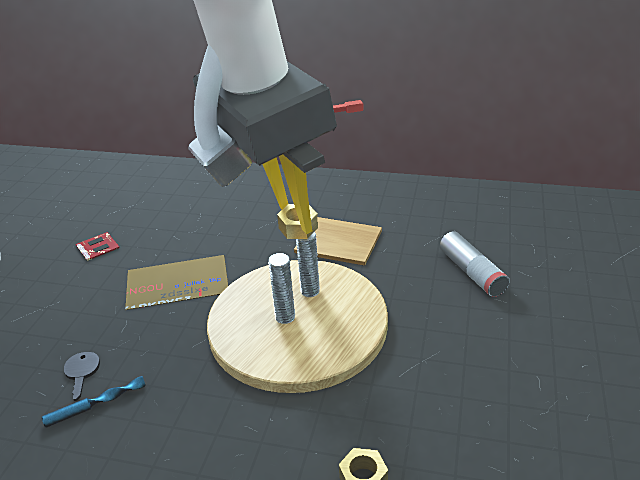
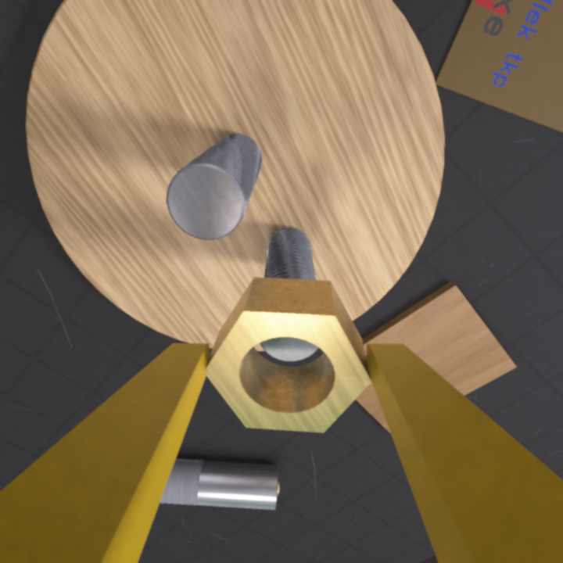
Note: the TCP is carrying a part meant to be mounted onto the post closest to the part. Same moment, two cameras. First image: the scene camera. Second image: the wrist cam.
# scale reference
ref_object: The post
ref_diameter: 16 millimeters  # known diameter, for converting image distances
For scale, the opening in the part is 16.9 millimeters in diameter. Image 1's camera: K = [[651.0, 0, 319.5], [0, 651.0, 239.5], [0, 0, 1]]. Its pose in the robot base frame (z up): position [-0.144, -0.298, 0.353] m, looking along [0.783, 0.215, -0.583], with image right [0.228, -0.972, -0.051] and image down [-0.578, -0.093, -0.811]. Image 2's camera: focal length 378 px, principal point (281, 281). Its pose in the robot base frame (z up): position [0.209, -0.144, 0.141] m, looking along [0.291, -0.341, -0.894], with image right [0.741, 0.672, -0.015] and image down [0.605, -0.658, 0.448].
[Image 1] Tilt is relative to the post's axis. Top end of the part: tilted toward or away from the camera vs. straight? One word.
toward
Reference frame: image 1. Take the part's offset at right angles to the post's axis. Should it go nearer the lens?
No
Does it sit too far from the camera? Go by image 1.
No.
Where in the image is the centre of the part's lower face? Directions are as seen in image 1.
(298, 228)
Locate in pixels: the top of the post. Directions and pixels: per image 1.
(305, 234)
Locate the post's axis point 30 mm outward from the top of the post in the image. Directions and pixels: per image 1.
(303, 200)
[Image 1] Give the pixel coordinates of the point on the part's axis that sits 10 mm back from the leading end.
(297, 217)
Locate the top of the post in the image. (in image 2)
(290, 336)
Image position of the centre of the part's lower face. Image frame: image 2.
(290, 334)
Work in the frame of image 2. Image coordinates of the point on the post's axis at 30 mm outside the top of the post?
(291, 442)
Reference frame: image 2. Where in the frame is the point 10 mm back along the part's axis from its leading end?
(287, 364)
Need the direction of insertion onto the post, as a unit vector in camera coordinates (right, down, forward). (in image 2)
[0.01, -0.45, 0.89]
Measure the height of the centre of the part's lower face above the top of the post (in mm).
7.6
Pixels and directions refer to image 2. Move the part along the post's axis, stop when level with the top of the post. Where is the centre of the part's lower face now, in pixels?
(289, 314)
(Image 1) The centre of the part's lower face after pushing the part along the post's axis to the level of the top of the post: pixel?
(299, 236)
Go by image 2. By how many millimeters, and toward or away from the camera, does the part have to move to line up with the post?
5.8 mm away from the camera.
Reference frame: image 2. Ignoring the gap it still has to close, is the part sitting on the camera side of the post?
Yes
